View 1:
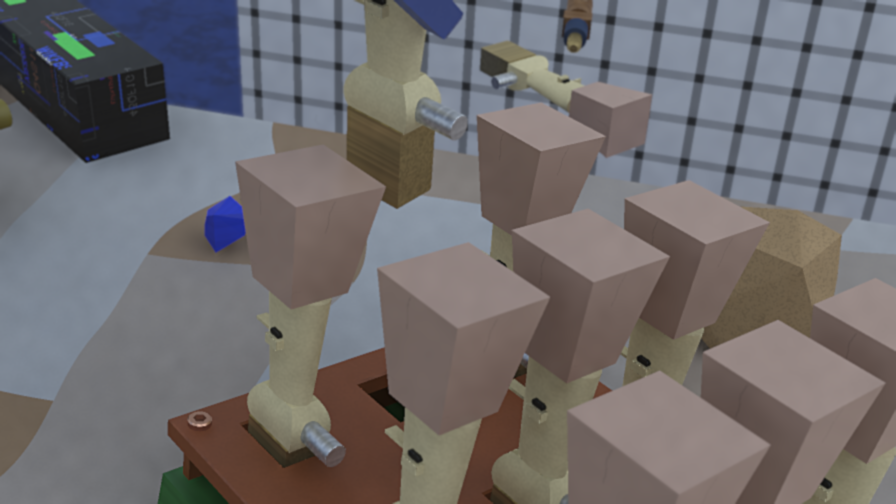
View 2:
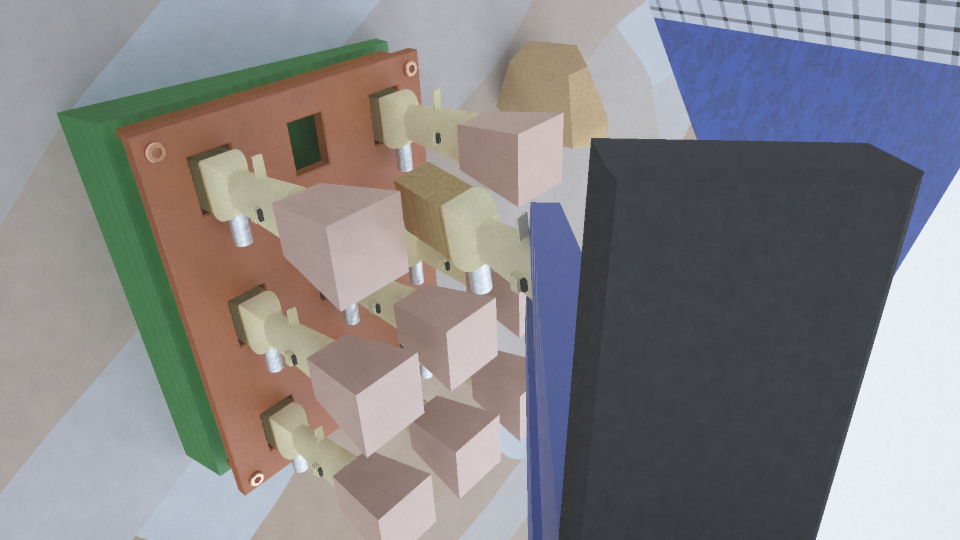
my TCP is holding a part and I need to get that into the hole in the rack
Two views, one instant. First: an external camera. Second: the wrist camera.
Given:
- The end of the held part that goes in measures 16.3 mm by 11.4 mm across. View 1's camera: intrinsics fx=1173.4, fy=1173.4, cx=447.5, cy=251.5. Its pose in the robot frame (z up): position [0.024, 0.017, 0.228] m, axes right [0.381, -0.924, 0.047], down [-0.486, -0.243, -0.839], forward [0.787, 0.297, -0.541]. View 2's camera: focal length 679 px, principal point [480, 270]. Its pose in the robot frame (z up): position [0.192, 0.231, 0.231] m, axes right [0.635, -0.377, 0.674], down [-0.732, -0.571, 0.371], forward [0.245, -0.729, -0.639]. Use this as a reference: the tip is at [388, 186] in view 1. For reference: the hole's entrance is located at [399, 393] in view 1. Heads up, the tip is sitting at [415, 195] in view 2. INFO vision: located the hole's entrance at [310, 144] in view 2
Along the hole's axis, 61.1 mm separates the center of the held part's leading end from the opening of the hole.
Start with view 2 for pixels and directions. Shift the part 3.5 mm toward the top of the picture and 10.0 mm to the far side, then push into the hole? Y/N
No. Swing the part's rear end 8° toward the top of the picture and 5° to the far side, pivoting on its tip. Twist it 10° clockwise, as seen from its rear end. Then make that move, and push it straight in.

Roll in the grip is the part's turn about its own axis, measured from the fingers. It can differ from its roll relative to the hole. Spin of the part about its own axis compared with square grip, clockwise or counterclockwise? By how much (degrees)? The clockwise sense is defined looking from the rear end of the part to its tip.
16° counterclockwise
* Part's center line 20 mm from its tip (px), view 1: [391, 111]
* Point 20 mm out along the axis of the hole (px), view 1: [408, 329]
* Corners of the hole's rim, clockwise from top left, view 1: [356, 383], [397, 368], [441, 404], [400, 420]
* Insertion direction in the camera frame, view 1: [-0.14, 0.87, 0.47]
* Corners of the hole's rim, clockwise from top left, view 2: [287, 123], [321, 111], [330, 163], [298, 176]
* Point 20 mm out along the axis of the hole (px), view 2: [348, 158]
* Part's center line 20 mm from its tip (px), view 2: [462, 224]
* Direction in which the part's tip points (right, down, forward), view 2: [-0.65, -0.43, 0.62]
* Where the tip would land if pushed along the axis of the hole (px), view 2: [282, 146]
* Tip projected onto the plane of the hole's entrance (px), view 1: [361, 399]

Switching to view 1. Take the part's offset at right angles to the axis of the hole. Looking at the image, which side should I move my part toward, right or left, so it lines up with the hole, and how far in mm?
Right, 9.5 mm

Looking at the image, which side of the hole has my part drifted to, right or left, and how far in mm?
Left, 9.5 mm

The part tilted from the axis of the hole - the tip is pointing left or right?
Right

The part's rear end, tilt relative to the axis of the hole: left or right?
Left
